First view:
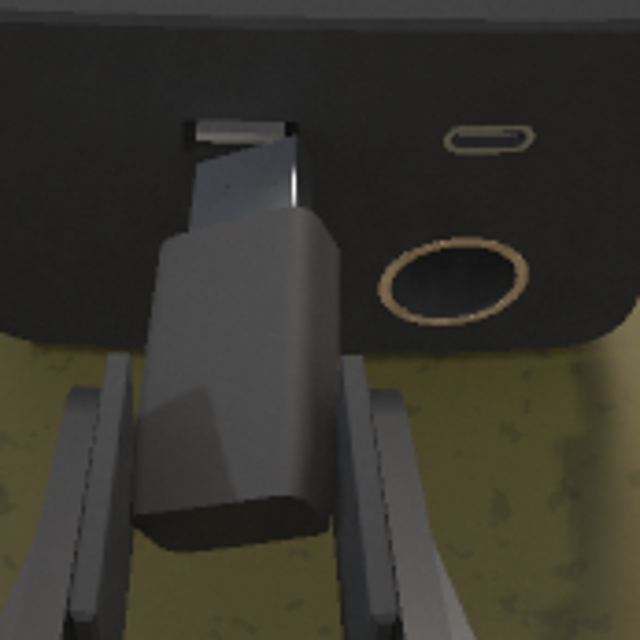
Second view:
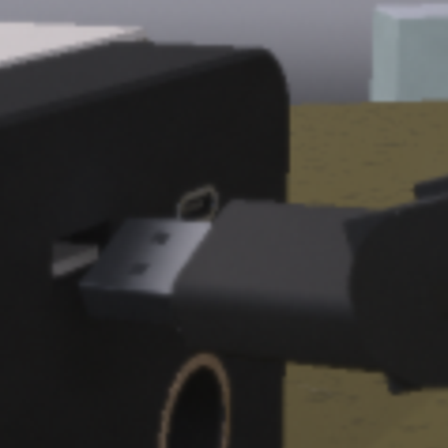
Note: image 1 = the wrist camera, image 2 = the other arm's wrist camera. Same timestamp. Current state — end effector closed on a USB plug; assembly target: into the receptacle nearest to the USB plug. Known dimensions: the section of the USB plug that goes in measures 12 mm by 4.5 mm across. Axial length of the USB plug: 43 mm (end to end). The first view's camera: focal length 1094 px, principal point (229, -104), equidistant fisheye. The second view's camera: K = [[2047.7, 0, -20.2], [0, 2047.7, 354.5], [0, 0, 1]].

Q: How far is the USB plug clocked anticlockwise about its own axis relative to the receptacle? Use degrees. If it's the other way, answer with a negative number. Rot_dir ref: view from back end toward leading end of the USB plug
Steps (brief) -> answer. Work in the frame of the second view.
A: Across its leading end, its midline runs from (102, 249) to (112, 283)
Matched to the receptacle, that would run from (106, 245) to (108, 287)
So it's rolled about 26° anticlockwise
So: 26
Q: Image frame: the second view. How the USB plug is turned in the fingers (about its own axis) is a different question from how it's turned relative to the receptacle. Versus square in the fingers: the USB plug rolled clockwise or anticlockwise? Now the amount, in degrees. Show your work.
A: Across its leading end, its midline runs from (102, 249) to (112, 283)
Square in the fingers, that would run from (106, 245) to (108, 287)
So it's rolled about 26° anticlockwise
So: Anticlockwise, 26°
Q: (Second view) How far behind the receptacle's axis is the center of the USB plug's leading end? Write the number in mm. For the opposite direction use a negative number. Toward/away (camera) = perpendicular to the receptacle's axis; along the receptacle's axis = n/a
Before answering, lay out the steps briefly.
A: The second view: leading end at (107, 266), receptacle at (82, 254)
The first view: leading end at (254, 161), receptacle at (240, 137)
Let g be the gap along the axis, d the offset away from the second view's camera, and s the offset downward in the second view
s ≈ 1.0 mm
In the second view it looks 2.7 mm out along the axis: 0.88 g + 0.48 d = 2.7
In the first view it looks 1.6 mm across the axis (right is positive): 0.97 d - 0.23 s = 1.6
Solving: g = 2.0 mm, d = 1.9 mm
So: 1.9
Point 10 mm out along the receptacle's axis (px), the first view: (237, 208)
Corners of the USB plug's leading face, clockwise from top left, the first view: (195, 162), (297, 132), (314, 159), (214, 188)
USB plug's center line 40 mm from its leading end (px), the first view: (231, 496)
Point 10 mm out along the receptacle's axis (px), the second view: (168, 263)
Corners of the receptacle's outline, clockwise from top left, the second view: (52, 241), (111, 218), (111, 266), (53, 290)
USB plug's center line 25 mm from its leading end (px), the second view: (326, 285)
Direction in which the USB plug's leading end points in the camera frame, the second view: [-0.83, -0.10, 0.55]
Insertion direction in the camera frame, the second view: [-0.85, -0.12, 0.51]
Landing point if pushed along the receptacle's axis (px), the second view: (90, 264)
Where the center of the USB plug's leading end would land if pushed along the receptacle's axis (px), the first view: (255, 147)
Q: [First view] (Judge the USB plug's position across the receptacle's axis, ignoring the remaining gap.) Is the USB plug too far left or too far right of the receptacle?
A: right
